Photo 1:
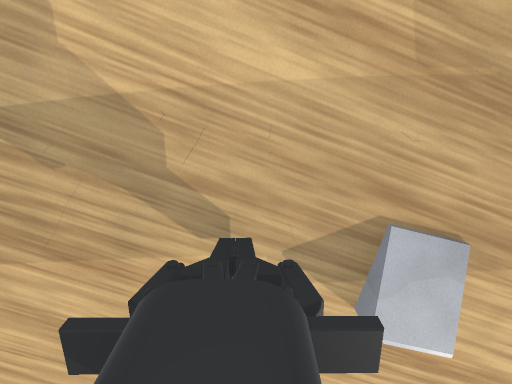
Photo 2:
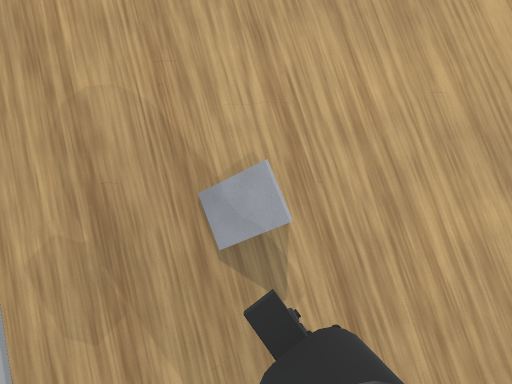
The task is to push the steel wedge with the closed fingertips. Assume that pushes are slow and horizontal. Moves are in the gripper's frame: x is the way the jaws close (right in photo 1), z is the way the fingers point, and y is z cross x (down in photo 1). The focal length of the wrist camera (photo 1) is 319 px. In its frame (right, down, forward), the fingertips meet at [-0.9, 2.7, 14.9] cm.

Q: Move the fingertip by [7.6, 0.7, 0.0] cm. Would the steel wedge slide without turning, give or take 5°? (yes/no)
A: no

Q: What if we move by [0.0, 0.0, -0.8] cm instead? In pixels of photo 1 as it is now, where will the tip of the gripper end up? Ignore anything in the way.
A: [234, 257]

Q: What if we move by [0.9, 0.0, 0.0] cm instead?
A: [255, 248]
